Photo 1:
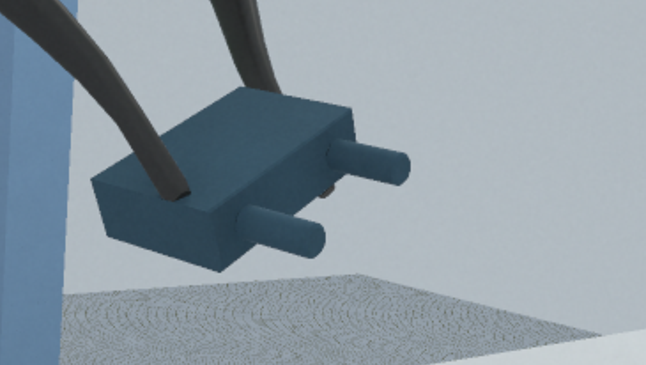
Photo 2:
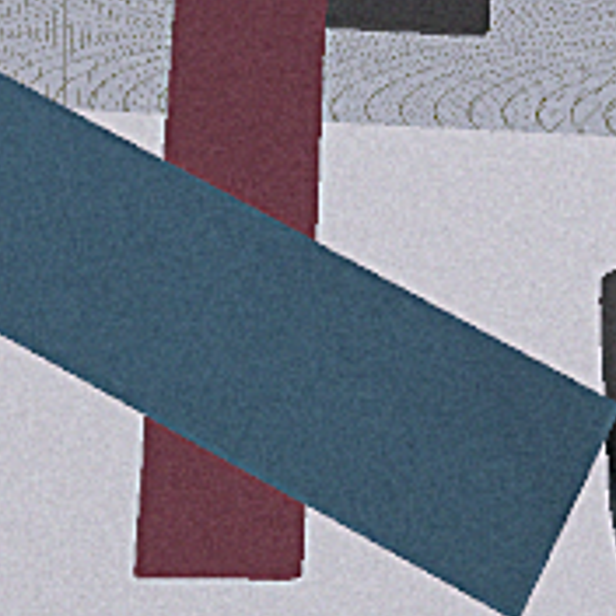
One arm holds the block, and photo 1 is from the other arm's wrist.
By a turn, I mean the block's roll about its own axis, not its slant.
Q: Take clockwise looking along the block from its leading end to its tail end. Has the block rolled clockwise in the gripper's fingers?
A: No
